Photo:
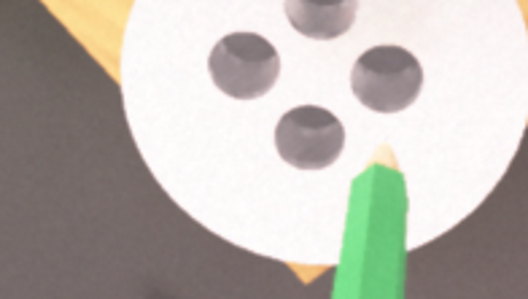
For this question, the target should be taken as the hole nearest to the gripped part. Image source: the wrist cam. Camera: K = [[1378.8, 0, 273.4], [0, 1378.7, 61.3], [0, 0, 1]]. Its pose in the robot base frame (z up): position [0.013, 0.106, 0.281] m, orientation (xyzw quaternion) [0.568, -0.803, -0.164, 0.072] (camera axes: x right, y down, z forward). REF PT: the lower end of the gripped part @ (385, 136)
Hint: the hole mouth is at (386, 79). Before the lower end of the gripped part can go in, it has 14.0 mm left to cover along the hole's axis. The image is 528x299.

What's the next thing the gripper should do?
Swing the gripped part's rear end 3° right, pivoting on its leading end. Move the gripped part 5 mm closer to the camera. Then slide it straight in.

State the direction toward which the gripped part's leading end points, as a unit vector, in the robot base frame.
[-0.01, -0.05, -1.00]

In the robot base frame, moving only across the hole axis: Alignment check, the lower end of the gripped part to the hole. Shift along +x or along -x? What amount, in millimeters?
5 mm +x

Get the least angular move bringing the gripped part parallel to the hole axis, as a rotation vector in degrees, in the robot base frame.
[3, -1, 0]

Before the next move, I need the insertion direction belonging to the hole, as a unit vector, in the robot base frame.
[0.00, 0.00, -1.00]

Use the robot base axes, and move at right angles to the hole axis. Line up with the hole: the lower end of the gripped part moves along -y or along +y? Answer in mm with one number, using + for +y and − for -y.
-2

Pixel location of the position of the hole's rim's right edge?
(424, 78)

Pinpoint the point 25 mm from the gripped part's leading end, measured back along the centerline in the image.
(378, 201)

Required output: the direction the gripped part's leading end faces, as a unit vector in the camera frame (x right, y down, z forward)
[0.12, -0.35, 0.93]

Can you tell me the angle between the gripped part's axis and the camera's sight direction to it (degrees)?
24

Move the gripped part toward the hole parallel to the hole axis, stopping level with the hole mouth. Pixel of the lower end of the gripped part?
(385, 105)
